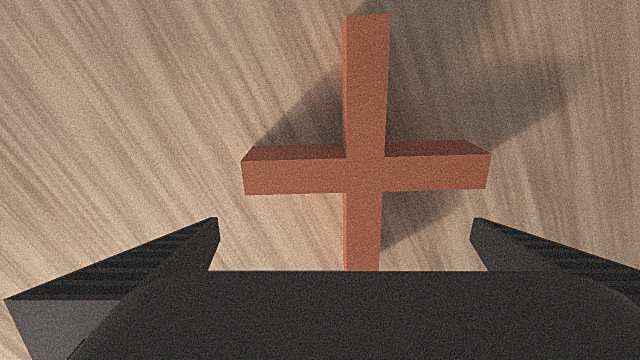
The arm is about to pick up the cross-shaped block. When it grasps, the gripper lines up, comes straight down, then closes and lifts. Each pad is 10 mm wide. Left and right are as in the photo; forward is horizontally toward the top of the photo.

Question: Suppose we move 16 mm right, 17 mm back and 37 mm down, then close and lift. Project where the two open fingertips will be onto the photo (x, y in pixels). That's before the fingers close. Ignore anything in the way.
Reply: [273, 221] and [462, 221]

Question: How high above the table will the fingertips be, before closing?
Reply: 37 mm

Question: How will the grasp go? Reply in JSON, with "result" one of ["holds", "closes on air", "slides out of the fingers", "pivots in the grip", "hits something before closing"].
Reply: {"result": "closes on air"}

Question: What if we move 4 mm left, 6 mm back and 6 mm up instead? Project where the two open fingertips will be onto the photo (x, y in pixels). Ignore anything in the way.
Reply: [207, 249] and [466, 249]

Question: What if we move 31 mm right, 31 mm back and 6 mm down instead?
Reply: [299, 280] and [520, 280]

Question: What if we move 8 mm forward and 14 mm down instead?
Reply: [226, 195] and [458, 196]

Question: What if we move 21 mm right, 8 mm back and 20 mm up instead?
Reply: [262, 276] and [551, 277]

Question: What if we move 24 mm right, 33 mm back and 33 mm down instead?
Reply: [288, 250] and [475, 250]

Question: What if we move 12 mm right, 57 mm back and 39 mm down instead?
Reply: [272, 279] and [444, 279]

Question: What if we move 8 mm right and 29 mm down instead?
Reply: [253, 199] and [459, 199]

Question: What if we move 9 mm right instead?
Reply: [240, 228] and [492, 228]
